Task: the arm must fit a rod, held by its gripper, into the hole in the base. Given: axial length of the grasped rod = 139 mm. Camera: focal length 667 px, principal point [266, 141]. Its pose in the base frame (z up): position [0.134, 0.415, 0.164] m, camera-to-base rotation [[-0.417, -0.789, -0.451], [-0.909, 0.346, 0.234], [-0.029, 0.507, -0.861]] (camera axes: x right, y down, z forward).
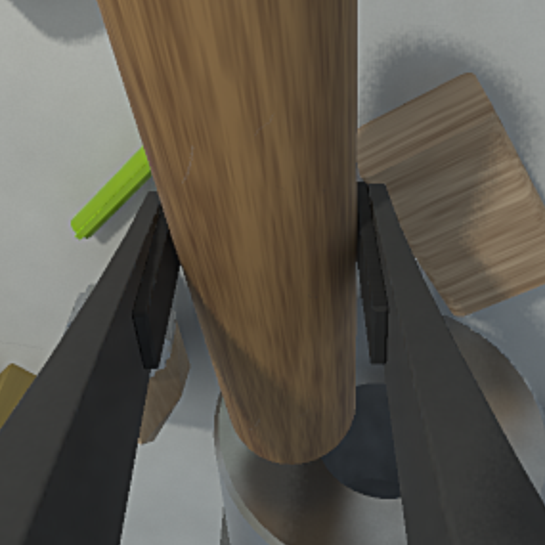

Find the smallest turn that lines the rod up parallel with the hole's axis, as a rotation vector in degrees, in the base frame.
[5, 14, -1]

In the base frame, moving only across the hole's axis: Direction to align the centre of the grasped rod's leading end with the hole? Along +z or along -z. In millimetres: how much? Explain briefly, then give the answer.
Move right ≈ 22.5 mm, along [-0.36, -0.93, 0.05]
Move to the far side ≈ 0.0 mm, along [-0.02, -0.05, -1.00]
z: 22.5 × 0.05 + 0.0 × -1.0 = 1.1 mm
Final answer: 1.1 mm +z

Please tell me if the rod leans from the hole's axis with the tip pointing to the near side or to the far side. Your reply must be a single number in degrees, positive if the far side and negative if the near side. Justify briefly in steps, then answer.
Tip at [291, 400]
50 mm back along its center line: [275, 291]
If it were straight, that would be at [281, 244]
The difference has a component of 41.3 px to the near side
At about 3.27 px/mm, that's 41.3 / 3.27 = 12.6 mm
Its tail end leans asin(12.6 / 50) = 15° that way, so its tip points to the far side
Final answer: 15

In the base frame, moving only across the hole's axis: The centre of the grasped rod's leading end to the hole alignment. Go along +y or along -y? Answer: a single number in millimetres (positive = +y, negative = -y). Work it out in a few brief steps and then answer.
Move right ≈ 22.5 mm, along [-0.36, -0.93, 0.05]
Move to the far side ≈ 0.0 mm, along [-0.02, -0.05, -1.00]
y: 22.5 × -0.93 + 0.0 × -0.05 = -20.9 mm
Final answer: -20.9

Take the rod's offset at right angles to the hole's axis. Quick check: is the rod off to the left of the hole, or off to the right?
It's off to the left.

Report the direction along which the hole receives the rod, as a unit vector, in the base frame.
[-0.93, 0.36, 0.00]

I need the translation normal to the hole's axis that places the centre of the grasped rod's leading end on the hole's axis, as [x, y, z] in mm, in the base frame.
[-8.1, -20.9, 1.1]
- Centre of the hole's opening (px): [381, 436]
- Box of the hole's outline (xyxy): [316, 383, 447, 498]
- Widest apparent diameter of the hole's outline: 134 px
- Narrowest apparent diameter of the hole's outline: 113 px
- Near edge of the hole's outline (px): [385, 499]
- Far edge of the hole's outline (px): [376, 383]
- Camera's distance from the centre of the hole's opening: 19.0 cm
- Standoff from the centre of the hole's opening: 13.1 mm
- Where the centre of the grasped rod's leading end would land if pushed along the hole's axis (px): [294, 433]
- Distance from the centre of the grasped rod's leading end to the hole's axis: 22.5 mm
